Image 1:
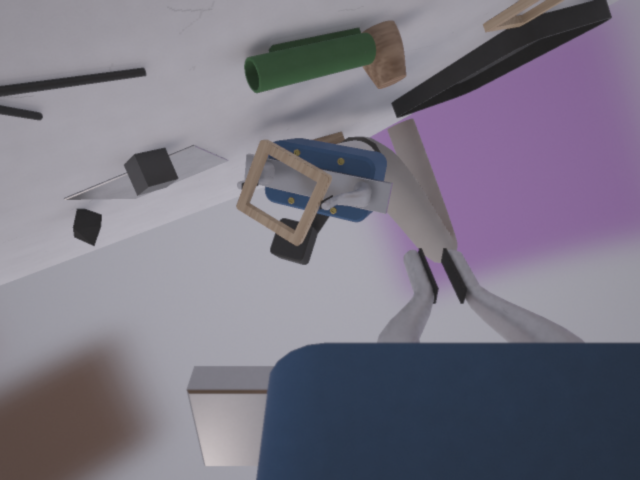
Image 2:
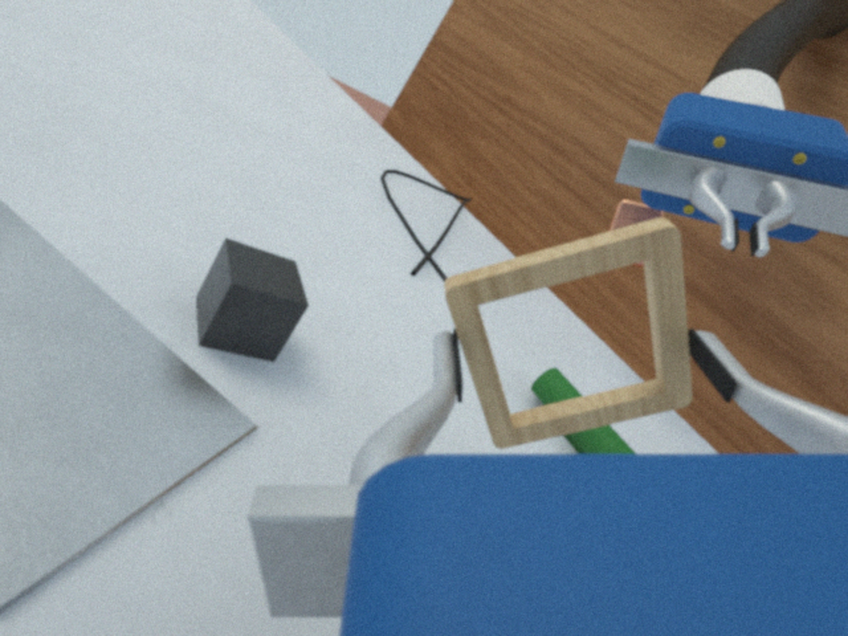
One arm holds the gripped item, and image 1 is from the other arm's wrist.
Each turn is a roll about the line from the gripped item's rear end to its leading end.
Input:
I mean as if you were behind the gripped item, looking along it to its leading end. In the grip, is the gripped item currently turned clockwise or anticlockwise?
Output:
Anticlockwise
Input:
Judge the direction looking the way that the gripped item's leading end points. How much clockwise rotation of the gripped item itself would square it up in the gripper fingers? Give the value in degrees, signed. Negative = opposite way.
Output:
17
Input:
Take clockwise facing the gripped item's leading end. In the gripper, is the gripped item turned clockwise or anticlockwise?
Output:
Clockwise
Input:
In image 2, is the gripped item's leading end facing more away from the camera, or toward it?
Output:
Away
